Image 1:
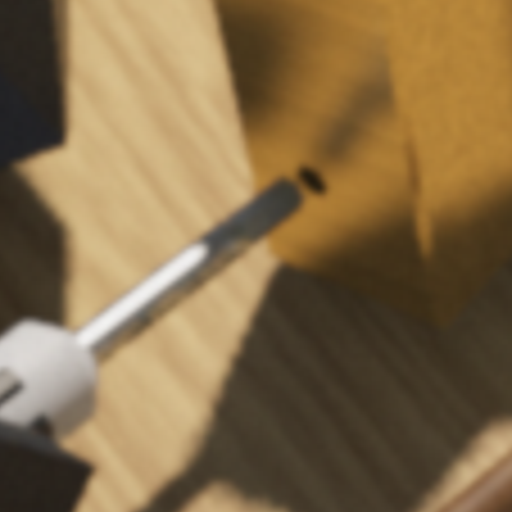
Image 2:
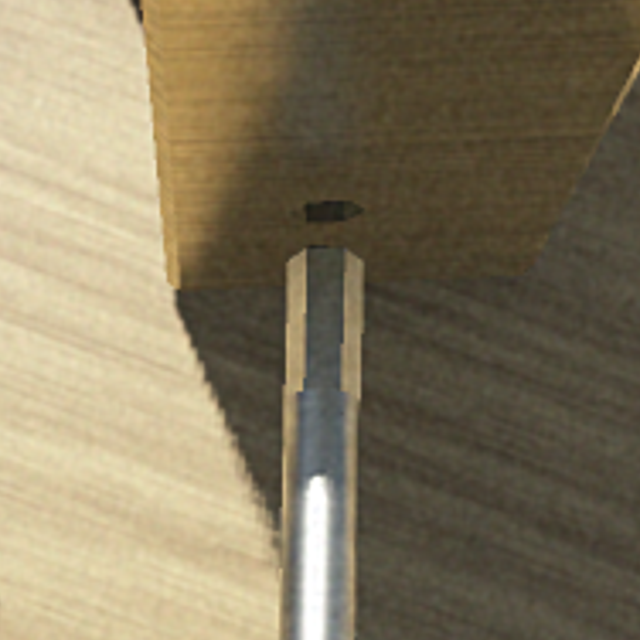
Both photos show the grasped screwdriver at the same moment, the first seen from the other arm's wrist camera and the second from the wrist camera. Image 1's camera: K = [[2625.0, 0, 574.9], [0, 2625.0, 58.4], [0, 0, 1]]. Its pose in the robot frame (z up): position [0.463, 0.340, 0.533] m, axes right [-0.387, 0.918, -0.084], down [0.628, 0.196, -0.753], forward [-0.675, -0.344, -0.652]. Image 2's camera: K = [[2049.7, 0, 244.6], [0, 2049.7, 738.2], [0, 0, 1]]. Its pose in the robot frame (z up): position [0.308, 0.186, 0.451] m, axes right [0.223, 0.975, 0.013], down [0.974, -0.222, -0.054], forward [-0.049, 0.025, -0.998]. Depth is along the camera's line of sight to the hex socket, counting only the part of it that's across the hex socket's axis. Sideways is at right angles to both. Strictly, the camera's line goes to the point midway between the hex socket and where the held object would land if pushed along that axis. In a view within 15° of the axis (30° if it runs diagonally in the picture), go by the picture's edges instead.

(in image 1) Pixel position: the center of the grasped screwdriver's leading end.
(292, 191)
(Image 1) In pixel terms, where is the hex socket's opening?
(311, 180)
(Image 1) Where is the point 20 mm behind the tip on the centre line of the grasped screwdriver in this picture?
(176, 280)
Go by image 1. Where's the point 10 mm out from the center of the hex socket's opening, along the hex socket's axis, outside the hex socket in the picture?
(261, 231)
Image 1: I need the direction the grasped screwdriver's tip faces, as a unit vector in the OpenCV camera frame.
[0.61, -0.49, 0.62]
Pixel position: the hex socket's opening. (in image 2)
(327, 212)
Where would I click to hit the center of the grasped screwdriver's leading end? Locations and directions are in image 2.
(326, 256)
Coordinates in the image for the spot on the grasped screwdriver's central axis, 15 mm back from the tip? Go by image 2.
(320, 474)
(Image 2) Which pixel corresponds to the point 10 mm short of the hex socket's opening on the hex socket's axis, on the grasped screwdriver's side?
(335, 358)
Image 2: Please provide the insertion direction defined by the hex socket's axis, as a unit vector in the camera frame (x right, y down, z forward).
[-0.05, -1.00, 0.05]
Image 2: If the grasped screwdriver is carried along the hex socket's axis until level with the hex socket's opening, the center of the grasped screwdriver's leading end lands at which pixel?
(323, 208)
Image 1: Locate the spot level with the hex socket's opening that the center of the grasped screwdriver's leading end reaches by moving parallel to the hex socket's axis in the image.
(308, 174)
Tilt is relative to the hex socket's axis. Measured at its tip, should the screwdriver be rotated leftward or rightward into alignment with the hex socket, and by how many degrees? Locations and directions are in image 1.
Leftward, 7°
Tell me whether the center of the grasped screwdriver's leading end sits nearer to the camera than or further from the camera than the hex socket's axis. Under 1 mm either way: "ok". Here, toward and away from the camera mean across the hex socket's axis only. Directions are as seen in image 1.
ok
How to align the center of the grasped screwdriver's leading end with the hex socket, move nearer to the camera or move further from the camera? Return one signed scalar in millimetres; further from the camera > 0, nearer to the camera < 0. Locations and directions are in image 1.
0.5
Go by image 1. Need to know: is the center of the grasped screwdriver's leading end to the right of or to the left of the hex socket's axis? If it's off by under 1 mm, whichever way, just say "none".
none
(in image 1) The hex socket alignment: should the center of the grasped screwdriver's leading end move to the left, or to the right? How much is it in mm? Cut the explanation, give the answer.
Right, 0.8 mm
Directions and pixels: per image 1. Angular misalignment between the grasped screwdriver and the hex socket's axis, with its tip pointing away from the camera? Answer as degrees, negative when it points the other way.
1
